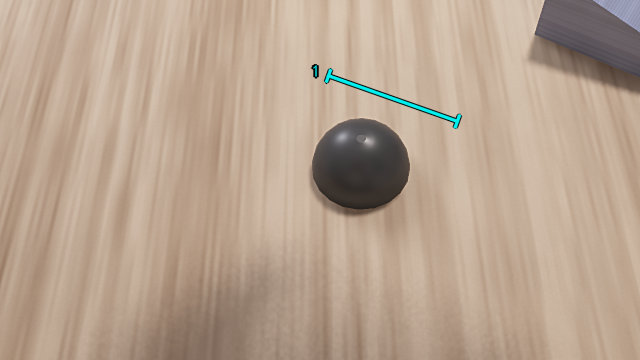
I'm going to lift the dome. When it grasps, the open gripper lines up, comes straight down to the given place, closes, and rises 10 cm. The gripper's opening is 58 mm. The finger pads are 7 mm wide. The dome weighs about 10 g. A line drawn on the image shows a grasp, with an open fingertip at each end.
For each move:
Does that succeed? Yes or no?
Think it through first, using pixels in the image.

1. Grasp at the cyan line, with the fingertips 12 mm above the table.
Open fingertips: [328, 75] and [457, 121]
Way in: clear.
Between the pads: nothing. They close 10 mm to the side of it.
Answer: No
